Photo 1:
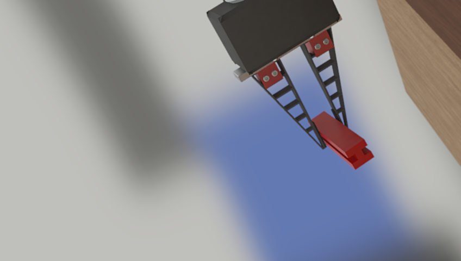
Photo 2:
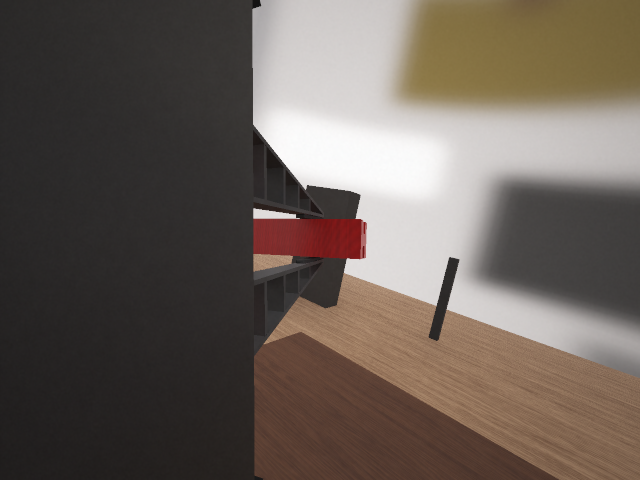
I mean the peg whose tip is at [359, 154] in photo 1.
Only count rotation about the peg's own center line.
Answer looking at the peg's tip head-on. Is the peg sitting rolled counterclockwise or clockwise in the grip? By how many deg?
Counterclockwise, 3°

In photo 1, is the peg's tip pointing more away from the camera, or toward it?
Toward
